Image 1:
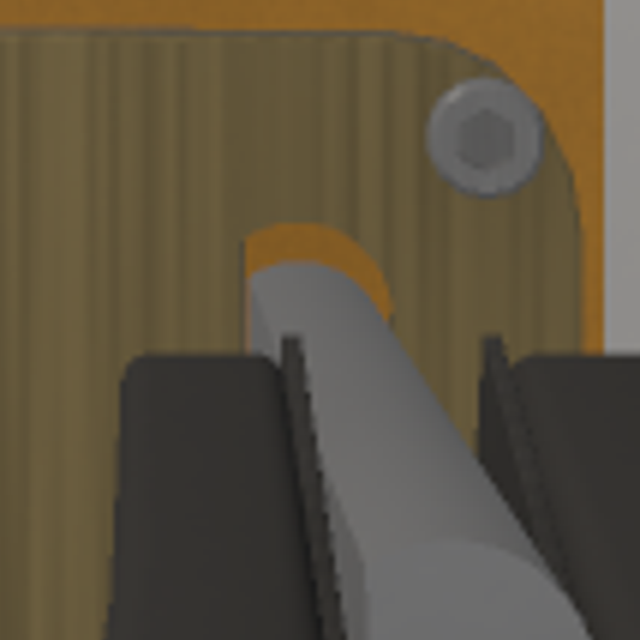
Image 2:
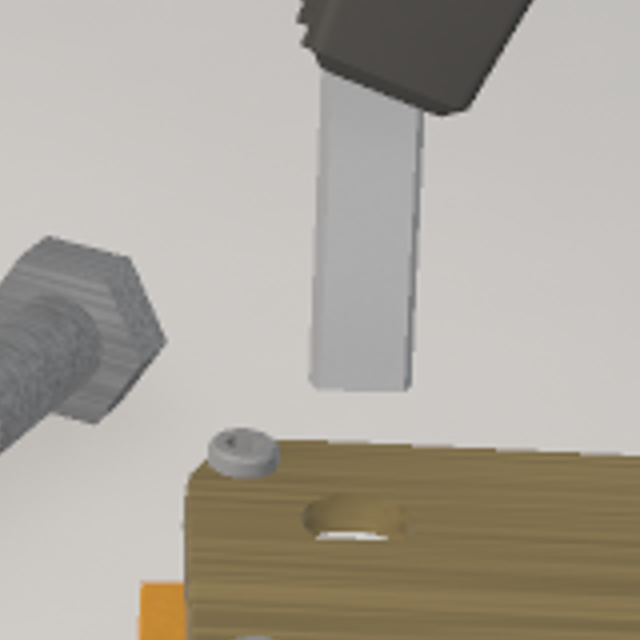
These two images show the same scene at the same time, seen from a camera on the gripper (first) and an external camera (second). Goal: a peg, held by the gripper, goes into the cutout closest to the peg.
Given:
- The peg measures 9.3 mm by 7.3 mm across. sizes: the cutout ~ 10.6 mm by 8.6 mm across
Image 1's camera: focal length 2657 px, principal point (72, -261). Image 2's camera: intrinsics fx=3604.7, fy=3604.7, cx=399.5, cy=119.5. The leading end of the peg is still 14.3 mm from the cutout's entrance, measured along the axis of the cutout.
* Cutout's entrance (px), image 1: (299, 314)
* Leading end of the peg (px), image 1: (299, 351)
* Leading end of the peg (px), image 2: (360, 380)
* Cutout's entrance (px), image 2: (358, 521)
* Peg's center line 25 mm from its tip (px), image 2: (372, 115)
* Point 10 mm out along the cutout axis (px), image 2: (368, 424)
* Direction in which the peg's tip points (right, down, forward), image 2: [-0.05, 0.96, 0.28]
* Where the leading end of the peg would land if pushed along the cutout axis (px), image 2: (346, 519)
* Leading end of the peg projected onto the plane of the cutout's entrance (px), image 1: (303, 295)
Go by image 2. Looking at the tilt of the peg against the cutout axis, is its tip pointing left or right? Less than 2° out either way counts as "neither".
Right
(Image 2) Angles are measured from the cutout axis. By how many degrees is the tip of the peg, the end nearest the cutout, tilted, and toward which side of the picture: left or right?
3° to the right
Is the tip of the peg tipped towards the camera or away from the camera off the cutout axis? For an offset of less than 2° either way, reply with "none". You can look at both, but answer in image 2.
Towards
